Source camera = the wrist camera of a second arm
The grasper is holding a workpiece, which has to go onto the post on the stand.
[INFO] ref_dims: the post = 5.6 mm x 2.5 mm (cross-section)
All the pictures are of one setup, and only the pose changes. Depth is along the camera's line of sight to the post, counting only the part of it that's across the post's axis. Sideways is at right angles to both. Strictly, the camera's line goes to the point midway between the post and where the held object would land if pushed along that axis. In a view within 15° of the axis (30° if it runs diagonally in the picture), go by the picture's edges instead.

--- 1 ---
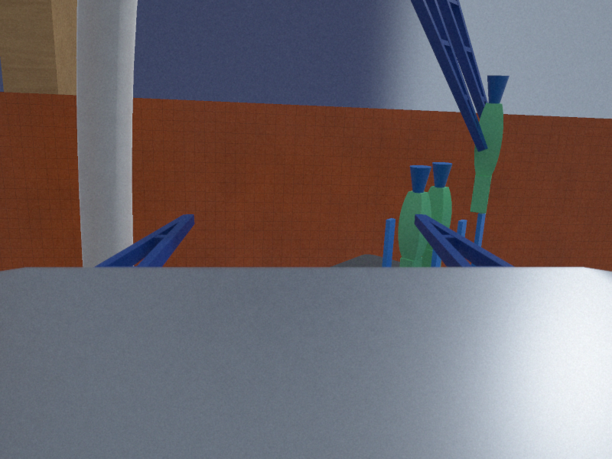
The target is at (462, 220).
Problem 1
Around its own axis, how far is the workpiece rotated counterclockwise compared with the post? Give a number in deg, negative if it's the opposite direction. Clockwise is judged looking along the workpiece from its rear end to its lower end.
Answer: +18
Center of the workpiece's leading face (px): (478, 210)

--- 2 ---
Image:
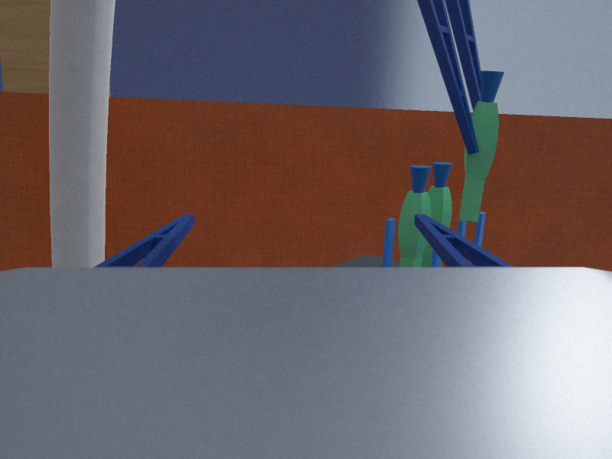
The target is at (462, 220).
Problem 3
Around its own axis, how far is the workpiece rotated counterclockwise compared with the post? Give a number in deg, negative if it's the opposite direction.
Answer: +27
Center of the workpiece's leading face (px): (468, 218)

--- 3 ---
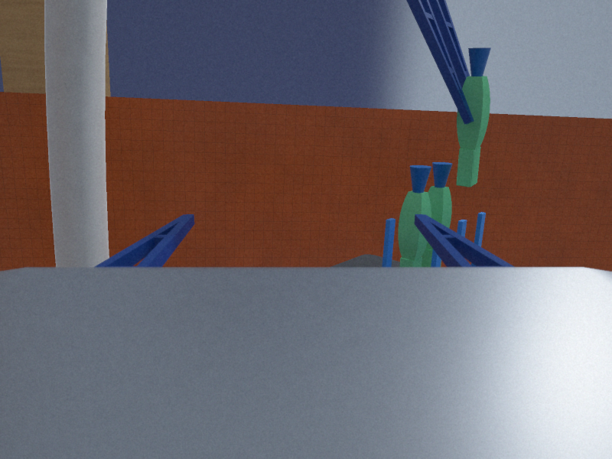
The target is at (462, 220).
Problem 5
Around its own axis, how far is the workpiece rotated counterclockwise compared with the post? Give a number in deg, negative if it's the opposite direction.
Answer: +3
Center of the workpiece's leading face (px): (466, 184)

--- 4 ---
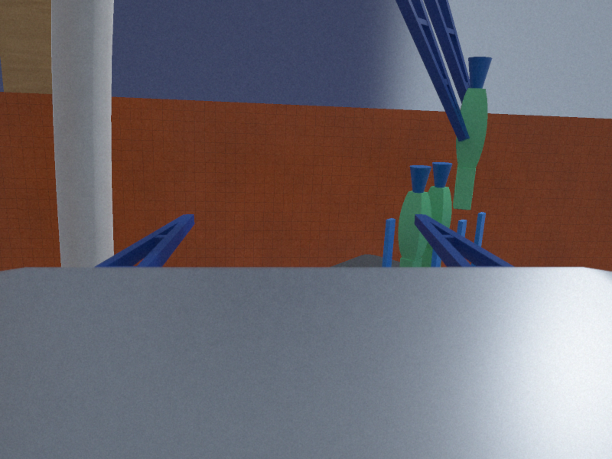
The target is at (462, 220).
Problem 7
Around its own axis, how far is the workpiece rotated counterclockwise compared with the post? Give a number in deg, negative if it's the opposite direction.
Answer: +24
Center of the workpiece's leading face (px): (461, 207)

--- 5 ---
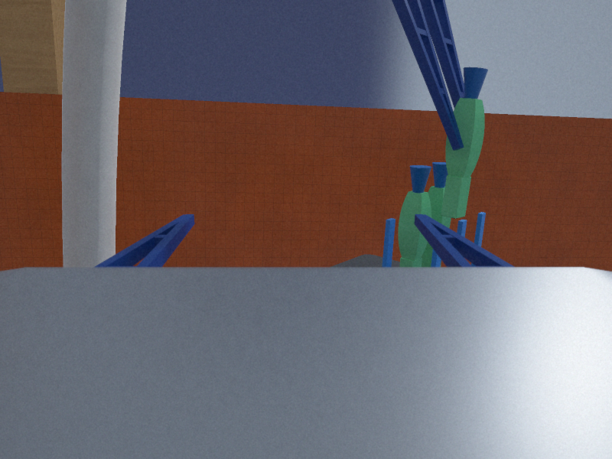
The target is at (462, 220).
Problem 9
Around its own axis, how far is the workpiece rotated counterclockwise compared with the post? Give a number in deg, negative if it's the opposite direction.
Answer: -2
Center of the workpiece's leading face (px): (453, 216)

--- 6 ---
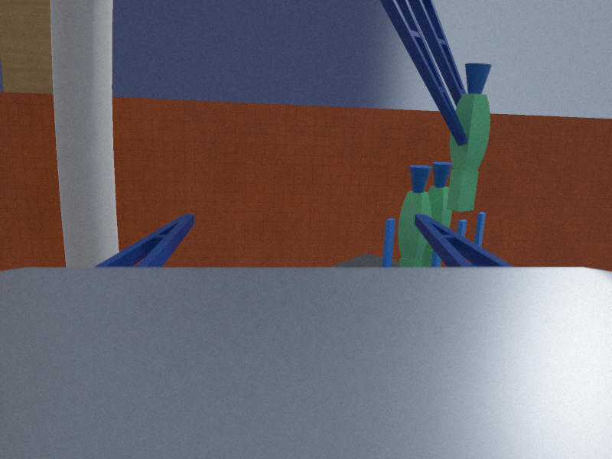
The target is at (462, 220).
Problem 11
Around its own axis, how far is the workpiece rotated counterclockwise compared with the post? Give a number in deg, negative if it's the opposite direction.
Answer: -24
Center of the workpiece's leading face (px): (459, 209)

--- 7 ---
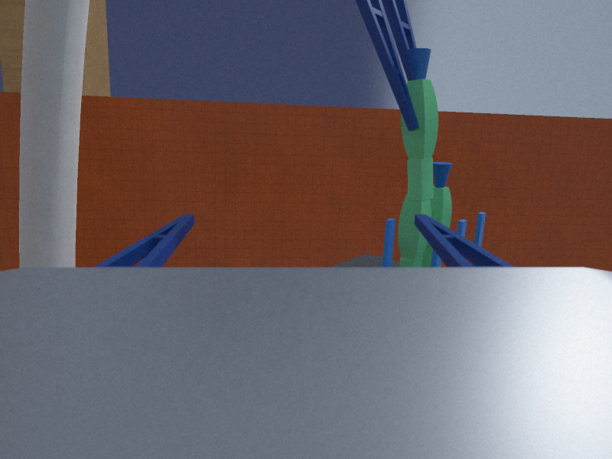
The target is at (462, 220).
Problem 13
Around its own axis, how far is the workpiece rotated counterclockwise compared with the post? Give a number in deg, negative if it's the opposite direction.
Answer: -3
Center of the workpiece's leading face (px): (420, 199)

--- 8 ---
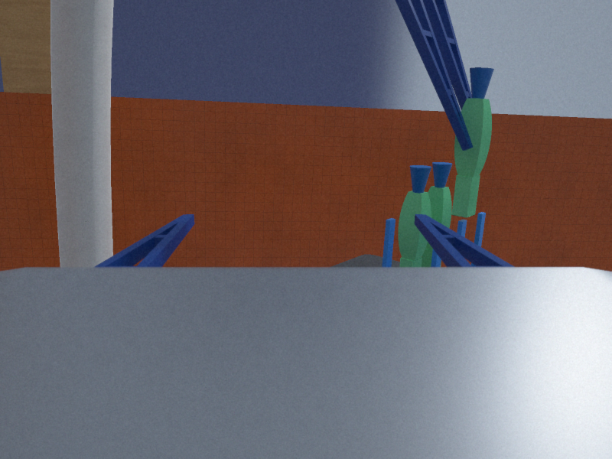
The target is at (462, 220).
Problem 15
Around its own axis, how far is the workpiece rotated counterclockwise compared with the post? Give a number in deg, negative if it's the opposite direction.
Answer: 0
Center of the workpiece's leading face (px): (463, 214)
